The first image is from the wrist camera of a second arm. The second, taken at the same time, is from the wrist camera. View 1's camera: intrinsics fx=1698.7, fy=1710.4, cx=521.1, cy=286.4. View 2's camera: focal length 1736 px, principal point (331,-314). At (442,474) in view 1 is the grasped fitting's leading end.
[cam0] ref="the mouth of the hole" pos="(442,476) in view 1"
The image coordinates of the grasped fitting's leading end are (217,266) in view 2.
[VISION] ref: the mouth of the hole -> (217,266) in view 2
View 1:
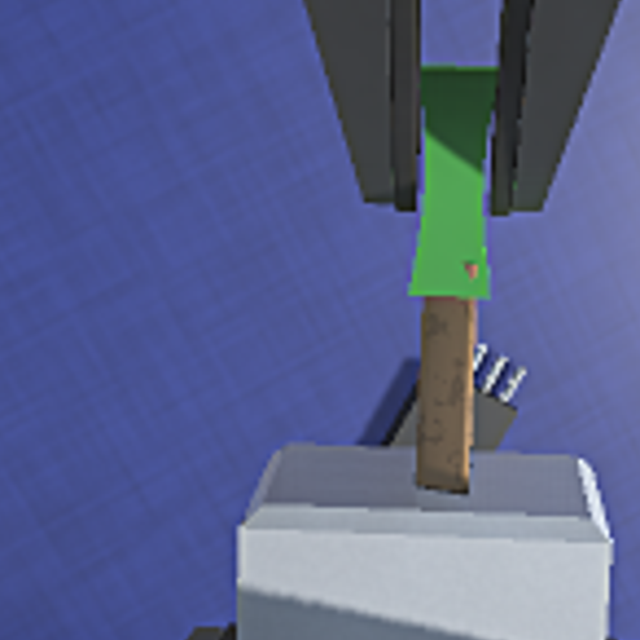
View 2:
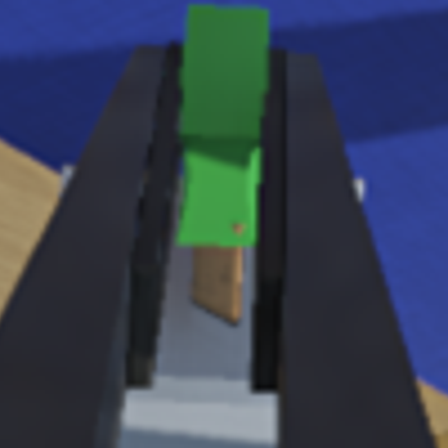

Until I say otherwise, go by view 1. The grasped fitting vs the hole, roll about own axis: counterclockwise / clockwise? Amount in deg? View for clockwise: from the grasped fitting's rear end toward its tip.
0°
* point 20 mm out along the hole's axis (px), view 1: (451,273)
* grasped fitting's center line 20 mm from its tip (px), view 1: (450,271)
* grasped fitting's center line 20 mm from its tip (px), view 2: (220,174)
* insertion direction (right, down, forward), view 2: [-0.07, 0.69, 0.72]
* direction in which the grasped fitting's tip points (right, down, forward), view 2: [-0.06, 0.69, 0.72]
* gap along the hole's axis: 0.2 mm
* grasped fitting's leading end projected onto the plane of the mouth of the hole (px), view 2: (217,267)
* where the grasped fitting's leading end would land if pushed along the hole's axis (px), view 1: (442,476)
